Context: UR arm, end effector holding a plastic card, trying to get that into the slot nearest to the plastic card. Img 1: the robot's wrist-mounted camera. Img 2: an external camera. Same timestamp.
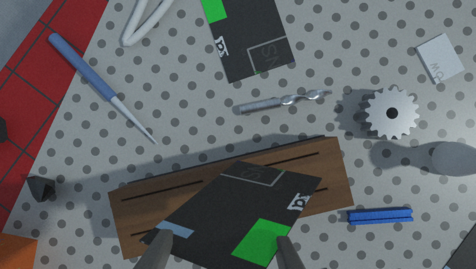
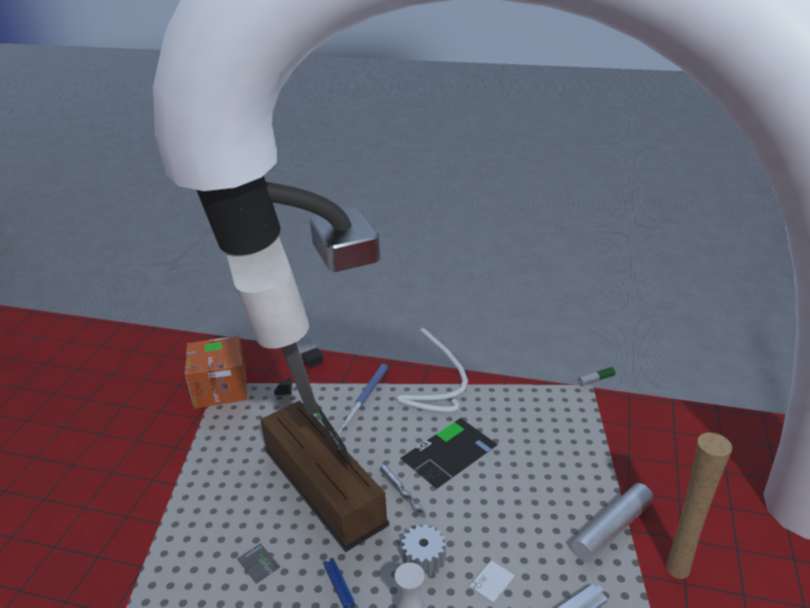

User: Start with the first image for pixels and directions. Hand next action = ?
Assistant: Swing the plastic card's back end 27° right and 19° up in the image, pivoting on its leading end. Roll it 18° counterclockwise, as seen from its back end. Move the plastic card 1 mm right and 2 mm up in the image. Then slide it straight in.
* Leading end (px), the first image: (277, 169)
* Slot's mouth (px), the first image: (277, 163)
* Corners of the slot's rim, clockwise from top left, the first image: (237, 171), (316, 152), (317, 154), (237, 173)
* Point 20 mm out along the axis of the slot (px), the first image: (280, 165)
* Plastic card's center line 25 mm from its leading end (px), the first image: (259, 188)
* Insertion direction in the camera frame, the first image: [0.03, 0.01, 1.00]
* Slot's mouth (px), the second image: (352, 468)
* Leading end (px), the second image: (348, 456)
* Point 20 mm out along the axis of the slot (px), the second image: (351, 452)
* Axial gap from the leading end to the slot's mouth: 15 mm
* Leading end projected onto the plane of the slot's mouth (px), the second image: (349, 467)
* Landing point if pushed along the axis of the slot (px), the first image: (275, 166)
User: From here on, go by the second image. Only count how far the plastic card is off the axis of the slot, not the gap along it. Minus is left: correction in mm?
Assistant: 3 mm
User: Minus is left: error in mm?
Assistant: -3 mm
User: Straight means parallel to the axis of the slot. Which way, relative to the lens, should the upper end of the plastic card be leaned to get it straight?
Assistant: Toward the lens
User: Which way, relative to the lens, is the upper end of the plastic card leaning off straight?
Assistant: Away from the lens
